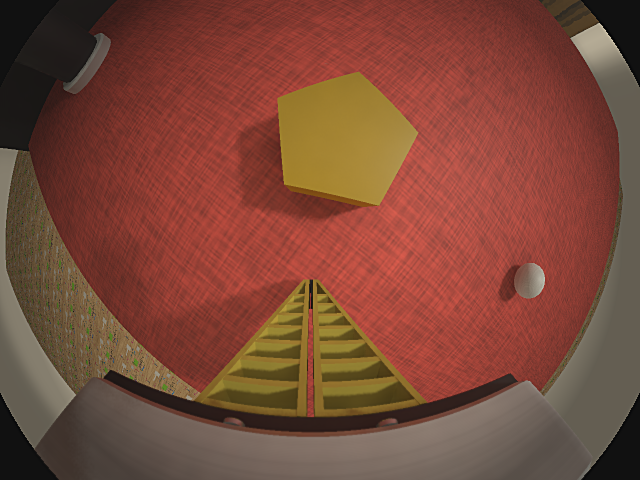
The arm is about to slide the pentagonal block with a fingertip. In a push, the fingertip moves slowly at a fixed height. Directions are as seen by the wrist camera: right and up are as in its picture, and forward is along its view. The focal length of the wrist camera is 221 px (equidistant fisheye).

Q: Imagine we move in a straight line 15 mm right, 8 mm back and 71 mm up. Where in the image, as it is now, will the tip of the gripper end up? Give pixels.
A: [335, 166]

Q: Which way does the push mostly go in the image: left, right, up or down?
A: up

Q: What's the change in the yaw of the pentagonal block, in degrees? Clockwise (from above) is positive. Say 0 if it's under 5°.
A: 0

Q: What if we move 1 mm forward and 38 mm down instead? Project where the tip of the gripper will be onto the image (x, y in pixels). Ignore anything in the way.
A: [311, 339]

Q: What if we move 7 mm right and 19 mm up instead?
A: [322, 254]
